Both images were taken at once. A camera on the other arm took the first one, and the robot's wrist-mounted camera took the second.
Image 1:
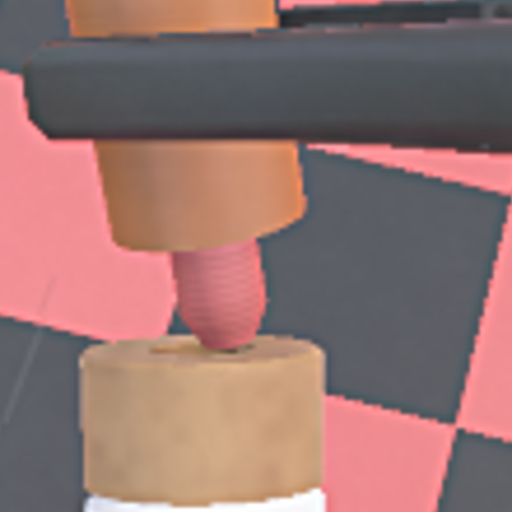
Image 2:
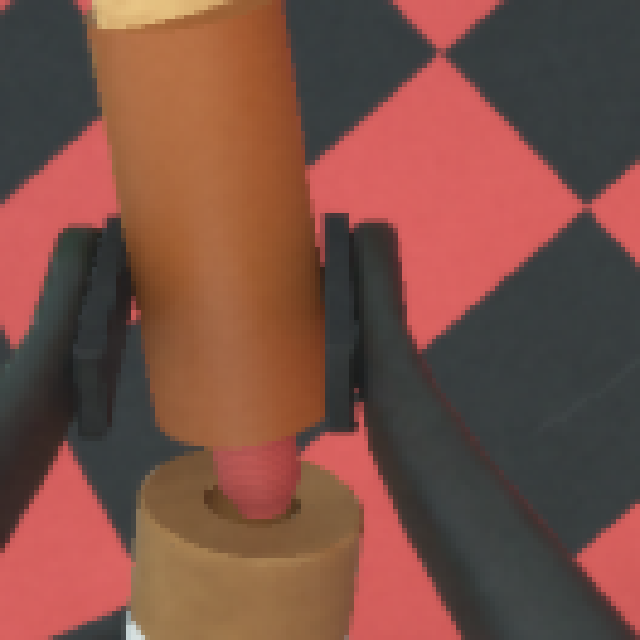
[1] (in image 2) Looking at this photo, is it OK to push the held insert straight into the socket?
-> Not yet. Swing the held insert's back end 14° right, pivoting on its tip. Move the held insert 1.0 mm left and 1.7 mm away from the camera. Then push it straight in.
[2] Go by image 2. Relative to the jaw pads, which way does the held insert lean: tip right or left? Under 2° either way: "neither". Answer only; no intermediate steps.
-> Right
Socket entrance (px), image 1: x=201, y=348
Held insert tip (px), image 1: x=228, y=340
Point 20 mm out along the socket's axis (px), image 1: x=194, y=53
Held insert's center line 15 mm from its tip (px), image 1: x=191, y=127
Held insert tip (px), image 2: x=264, y=506
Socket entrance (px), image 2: x=251, y=500
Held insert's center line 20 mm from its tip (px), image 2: x=224, y=256
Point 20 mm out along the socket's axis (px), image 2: x=277, y=252
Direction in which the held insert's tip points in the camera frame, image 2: [0.14, 0.94, 0.32]
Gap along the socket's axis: 0.6 mm
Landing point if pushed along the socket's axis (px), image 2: x=263, y=513
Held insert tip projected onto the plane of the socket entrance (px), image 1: x=228, y=348
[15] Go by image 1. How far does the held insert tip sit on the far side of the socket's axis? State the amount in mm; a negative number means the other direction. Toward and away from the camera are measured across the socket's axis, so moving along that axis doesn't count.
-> -0.3
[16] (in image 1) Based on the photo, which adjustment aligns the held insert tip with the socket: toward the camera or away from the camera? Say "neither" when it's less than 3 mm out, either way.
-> neither
